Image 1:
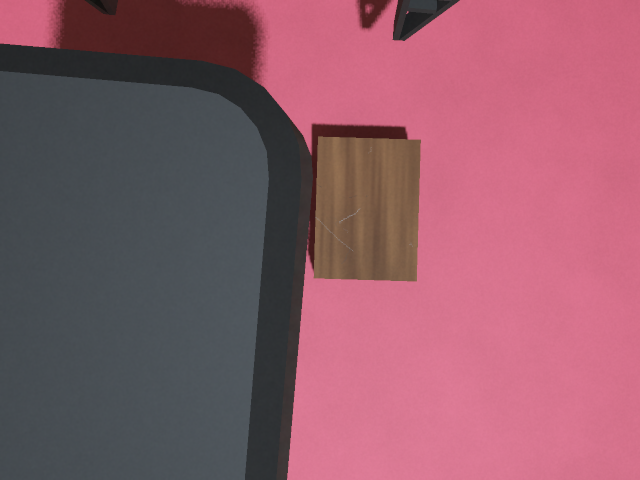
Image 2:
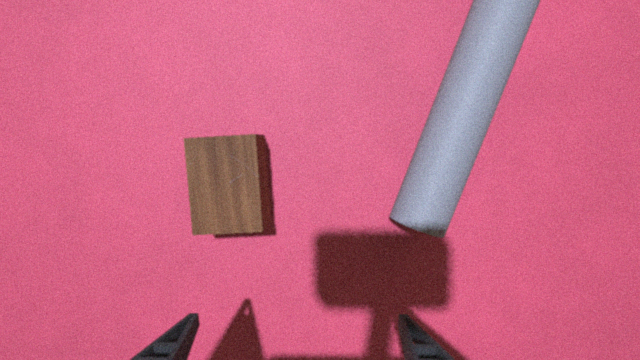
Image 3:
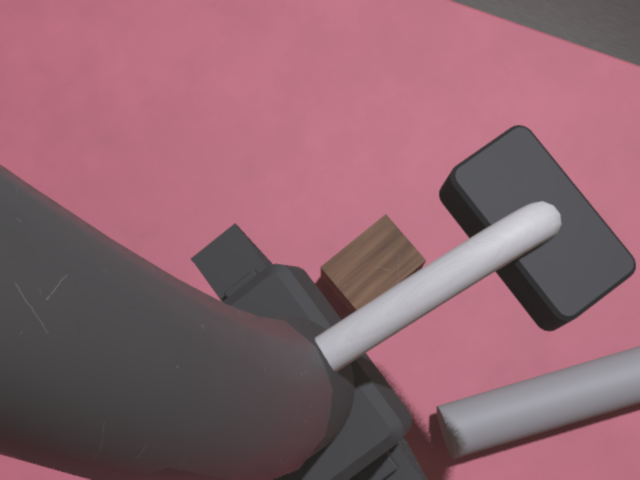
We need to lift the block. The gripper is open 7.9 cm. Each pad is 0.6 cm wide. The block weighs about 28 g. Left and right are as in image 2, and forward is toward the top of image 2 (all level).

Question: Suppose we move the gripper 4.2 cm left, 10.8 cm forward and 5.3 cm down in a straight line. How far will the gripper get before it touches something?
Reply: All the way
